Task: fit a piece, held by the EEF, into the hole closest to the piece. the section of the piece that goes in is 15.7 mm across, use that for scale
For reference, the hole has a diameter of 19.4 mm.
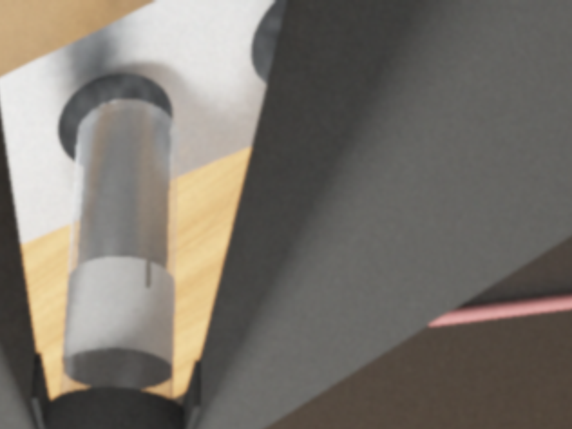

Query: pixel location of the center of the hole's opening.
[115, 125]
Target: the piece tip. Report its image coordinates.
[128, 131]
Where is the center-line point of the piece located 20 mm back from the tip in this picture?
[123, 243]
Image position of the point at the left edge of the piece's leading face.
[84, 135]
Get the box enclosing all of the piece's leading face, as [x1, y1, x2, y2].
[83, 99, 173, 159]
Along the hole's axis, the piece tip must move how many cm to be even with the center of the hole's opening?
0.62 cm
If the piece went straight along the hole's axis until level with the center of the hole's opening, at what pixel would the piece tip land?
[121, 105]
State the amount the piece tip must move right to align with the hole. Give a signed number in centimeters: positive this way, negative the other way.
-0.18
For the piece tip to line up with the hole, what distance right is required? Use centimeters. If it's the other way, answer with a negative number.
-0.18
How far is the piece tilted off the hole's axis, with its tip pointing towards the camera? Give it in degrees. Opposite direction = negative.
8
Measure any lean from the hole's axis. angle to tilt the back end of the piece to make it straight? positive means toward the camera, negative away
+8°
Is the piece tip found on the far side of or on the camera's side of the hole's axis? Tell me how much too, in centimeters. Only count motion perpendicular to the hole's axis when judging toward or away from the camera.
0.35 cm to the camera's side
